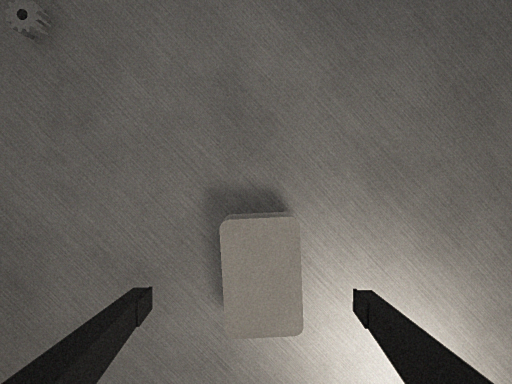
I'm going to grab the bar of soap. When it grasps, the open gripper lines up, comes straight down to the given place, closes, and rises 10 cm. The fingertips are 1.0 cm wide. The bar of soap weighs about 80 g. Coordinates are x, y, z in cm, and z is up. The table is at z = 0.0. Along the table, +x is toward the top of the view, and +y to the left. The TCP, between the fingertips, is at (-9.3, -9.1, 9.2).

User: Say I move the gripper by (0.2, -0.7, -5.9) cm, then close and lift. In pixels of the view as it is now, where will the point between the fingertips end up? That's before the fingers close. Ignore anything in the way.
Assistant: (264, 255)

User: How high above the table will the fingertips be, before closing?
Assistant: 3.3 cm

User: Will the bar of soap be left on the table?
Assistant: Yes
